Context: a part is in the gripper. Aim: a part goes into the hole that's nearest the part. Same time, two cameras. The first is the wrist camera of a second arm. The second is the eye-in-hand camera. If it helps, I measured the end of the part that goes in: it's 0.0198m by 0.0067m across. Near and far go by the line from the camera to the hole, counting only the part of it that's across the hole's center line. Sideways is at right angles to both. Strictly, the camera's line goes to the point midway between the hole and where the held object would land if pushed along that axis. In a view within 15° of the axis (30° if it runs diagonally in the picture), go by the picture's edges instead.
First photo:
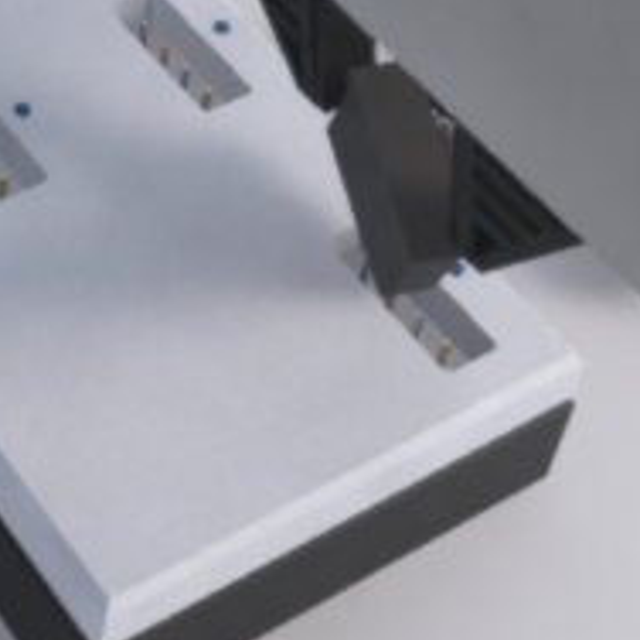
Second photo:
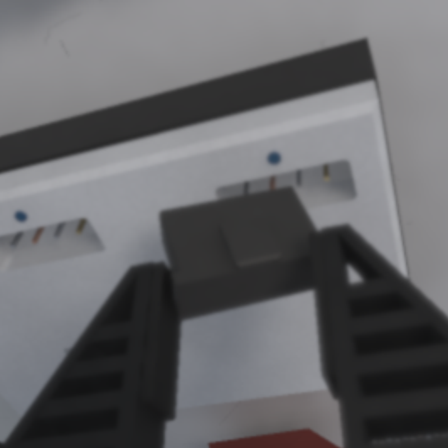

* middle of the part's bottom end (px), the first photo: [380, 205]
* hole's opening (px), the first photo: [409, 292]
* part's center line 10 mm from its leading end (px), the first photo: [403, 172]
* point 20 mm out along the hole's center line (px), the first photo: [449, 163]
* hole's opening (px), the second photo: [285, 193]
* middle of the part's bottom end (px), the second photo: [227, 214]
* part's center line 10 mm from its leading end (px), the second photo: [248, 262]
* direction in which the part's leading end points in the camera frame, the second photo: [-0.31, -0.70, 0.65]
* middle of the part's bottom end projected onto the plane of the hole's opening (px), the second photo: [229, 195]
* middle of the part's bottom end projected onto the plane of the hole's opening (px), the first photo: [372, 233]
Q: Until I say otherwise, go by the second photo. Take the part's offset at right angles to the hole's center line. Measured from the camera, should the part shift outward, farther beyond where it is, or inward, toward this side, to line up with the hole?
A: Inward
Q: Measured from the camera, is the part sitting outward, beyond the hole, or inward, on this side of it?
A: Outward
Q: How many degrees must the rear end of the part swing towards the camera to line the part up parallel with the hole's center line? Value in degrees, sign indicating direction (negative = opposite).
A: 4
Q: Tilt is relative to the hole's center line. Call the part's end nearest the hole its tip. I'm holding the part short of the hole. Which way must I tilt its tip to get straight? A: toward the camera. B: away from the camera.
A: B
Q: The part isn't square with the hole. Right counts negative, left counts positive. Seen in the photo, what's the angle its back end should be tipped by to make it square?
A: 21°
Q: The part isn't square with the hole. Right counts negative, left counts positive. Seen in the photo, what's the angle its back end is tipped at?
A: -21°
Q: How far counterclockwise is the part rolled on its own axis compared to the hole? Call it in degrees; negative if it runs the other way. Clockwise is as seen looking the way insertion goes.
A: -18
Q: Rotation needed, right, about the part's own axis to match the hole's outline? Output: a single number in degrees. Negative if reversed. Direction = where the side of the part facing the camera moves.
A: -18
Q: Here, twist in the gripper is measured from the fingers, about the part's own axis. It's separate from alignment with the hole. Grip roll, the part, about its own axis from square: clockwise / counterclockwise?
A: clockwise
